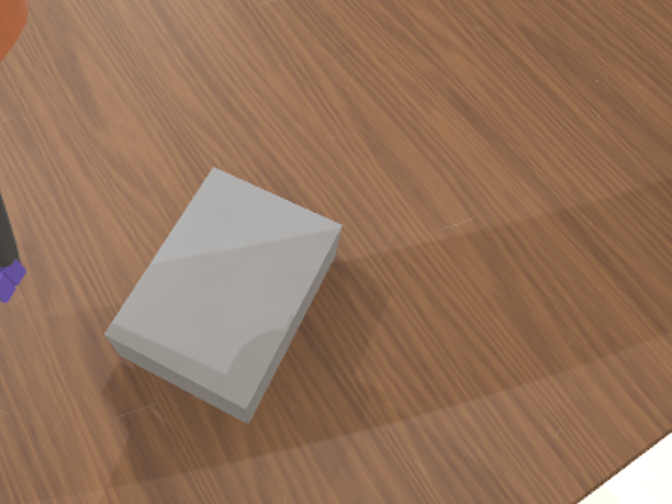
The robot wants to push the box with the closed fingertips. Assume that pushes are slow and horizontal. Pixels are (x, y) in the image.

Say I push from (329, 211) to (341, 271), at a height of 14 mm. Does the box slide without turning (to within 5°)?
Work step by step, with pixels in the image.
In the image, it goes mostly down.
The center of mass is at (230, 291).
The push's line passes right of the center of mass.
Pushing down, right of the center of mass, turns it clockwise.
Answer: No
